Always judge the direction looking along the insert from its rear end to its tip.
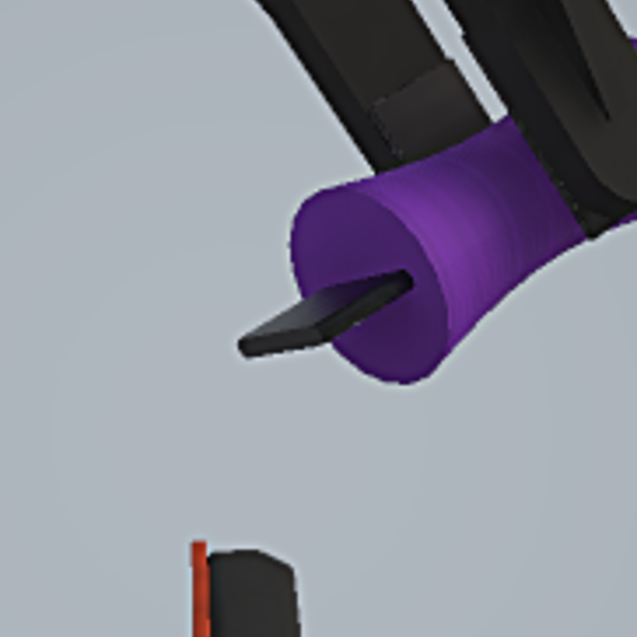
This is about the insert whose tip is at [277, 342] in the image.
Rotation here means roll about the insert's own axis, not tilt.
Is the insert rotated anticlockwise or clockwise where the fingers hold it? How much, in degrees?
11° anticlockwise
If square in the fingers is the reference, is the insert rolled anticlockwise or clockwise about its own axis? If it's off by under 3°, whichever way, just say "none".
Anticlockwise
